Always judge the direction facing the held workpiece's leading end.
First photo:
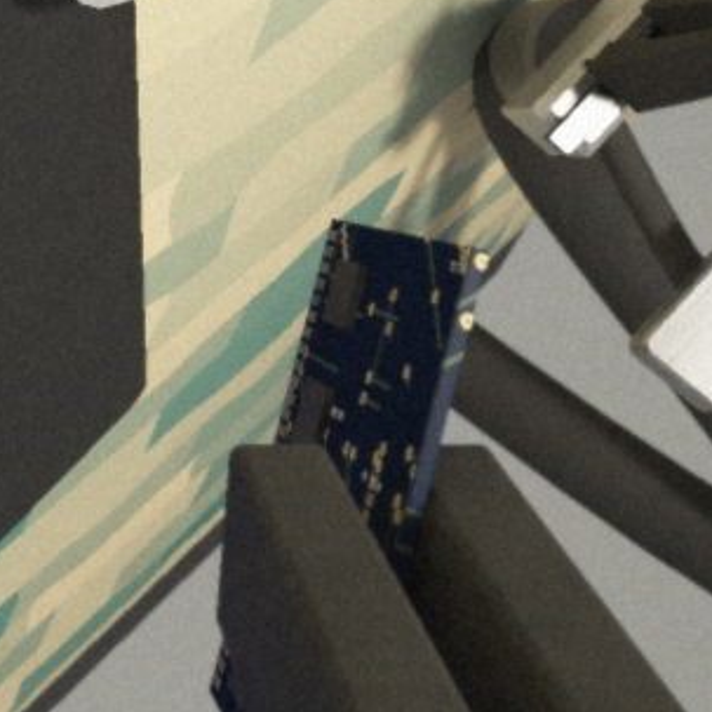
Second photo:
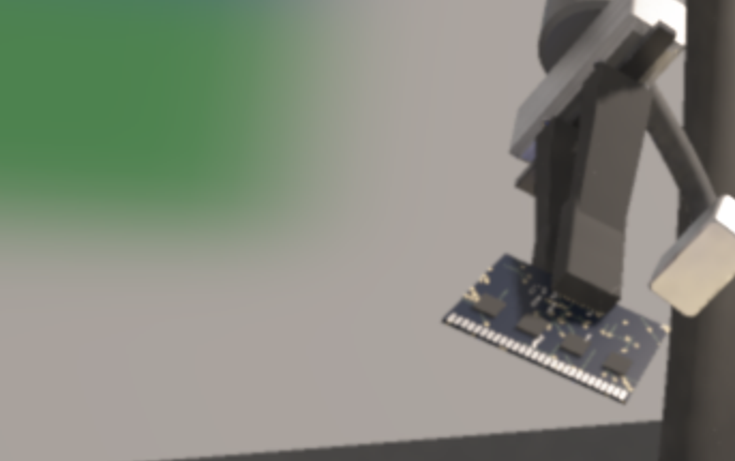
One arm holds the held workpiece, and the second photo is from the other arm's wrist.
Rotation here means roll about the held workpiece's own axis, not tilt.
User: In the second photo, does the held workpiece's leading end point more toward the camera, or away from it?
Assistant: toward
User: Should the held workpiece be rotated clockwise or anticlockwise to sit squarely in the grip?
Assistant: clockwise
